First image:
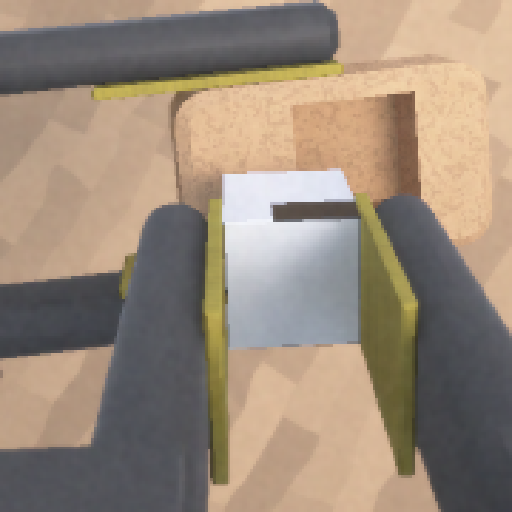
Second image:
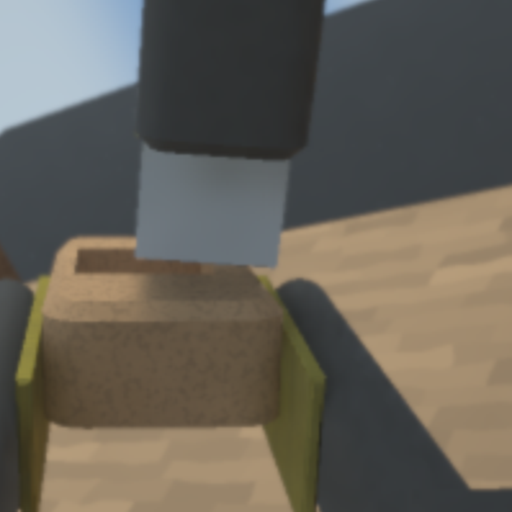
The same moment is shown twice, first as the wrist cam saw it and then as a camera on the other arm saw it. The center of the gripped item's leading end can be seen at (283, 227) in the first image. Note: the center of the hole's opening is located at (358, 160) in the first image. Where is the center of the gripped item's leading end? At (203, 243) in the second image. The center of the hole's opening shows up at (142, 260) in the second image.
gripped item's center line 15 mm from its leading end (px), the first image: (289, 259)
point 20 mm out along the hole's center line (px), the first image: (390, 185)
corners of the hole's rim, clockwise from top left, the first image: (291, 106), (414, 91), (422, 212), (302, 229)
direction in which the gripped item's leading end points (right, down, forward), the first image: [-0.06, -0.29, 0.96]
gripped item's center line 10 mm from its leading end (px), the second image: (209, 175)
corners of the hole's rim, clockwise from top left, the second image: (77, 248), (201, 248), (215, 273), (73, 274)
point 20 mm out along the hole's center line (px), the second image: (142, 135)
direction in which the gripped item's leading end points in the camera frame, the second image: [-0.07, 0.94, 0.33]
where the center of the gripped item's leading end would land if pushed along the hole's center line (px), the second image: (202, 279)
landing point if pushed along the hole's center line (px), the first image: (277, 219)
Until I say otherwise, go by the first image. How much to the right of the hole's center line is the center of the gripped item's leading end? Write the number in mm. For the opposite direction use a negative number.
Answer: -13.9
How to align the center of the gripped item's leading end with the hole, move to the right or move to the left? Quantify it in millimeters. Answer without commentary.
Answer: 13.9 mm right
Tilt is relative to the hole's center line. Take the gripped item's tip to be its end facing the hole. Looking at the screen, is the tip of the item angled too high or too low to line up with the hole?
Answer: Too high
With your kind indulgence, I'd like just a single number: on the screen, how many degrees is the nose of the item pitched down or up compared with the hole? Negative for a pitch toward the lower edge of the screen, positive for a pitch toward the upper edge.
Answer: +4.0°
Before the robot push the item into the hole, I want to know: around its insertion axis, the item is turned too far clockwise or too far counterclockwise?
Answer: Too far clockwise
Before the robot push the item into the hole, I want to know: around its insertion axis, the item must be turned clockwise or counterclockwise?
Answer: Counterclockwise
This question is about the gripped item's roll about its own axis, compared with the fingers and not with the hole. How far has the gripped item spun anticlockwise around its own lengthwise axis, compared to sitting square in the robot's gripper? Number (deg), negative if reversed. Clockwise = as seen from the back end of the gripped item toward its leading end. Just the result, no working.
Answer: 0.0
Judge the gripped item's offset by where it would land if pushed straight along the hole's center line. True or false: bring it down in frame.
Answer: False
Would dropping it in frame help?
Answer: No
